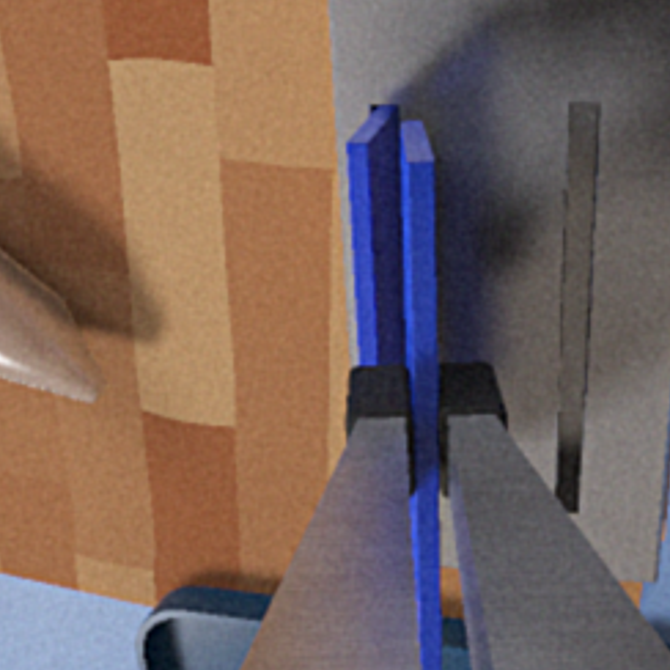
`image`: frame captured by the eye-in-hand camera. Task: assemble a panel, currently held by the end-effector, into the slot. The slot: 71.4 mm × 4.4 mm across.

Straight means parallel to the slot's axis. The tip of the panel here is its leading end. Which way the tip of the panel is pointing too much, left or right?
It points too much to the left.

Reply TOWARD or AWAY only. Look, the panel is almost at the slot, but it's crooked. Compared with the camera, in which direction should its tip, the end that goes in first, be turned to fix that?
TOWARD

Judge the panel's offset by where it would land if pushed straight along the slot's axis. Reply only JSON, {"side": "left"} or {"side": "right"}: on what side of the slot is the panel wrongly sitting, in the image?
{"side": "left"}

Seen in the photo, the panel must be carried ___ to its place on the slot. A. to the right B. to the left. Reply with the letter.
A

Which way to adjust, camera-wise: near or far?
Near.
